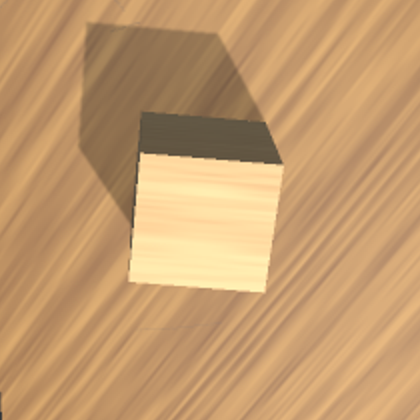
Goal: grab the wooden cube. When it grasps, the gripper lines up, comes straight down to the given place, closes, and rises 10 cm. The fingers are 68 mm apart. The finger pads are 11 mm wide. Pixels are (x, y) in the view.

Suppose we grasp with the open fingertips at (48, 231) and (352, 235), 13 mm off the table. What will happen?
It's held firmly, and lifts cleanly.
